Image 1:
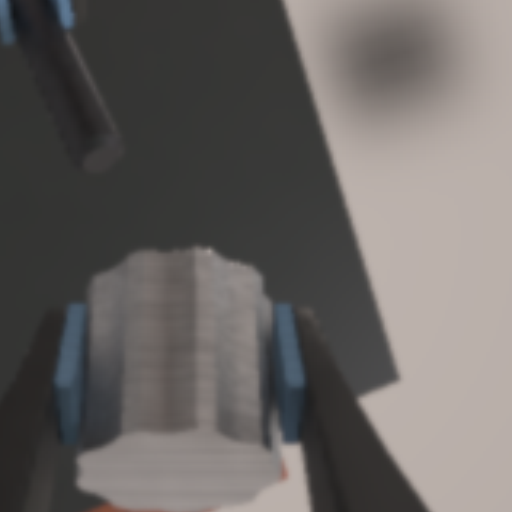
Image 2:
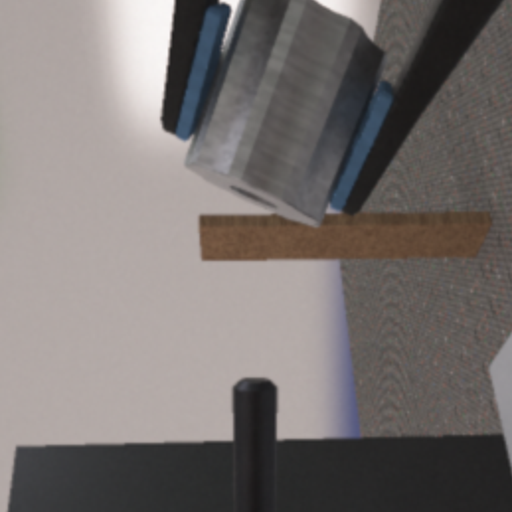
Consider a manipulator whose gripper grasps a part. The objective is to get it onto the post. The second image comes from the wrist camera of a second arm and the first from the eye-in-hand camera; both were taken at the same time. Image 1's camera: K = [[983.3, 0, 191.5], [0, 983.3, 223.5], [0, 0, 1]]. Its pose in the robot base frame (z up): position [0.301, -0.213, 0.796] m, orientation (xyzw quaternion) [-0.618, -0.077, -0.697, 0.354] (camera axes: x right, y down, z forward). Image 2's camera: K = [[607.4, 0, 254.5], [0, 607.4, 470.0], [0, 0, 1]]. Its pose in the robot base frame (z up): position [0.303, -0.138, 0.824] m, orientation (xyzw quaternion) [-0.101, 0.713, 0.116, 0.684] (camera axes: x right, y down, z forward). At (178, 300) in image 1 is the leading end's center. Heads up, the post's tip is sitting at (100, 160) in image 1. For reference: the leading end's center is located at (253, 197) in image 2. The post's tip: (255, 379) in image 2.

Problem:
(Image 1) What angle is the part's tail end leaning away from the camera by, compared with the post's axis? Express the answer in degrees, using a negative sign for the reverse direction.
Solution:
-6

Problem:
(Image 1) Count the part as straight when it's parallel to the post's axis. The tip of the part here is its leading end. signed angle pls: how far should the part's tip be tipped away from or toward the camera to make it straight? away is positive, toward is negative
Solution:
-6°

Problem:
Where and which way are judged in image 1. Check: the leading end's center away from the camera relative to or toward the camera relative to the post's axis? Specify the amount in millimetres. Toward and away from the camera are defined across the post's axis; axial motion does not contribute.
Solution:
Toward, 4 mm

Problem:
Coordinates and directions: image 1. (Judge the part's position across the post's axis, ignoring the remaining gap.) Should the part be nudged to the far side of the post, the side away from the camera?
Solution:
Yes

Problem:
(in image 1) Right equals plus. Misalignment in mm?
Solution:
1 mm

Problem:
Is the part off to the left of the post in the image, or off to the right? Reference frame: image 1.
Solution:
It's off to the right.

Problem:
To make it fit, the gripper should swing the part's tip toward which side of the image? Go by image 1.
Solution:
Left
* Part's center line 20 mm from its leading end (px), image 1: (178, 443)
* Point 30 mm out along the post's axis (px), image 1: (175, 318)
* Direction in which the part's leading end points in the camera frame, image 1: [-0.01, -0.79, 0.61]
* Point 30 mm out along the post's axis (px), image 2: (255, 201)
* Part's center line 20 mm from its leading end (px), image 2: (303, 63)
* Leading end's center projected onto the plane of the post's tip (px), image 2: (253, 384)
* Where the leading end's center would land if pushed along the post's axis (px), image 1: (100, 139)
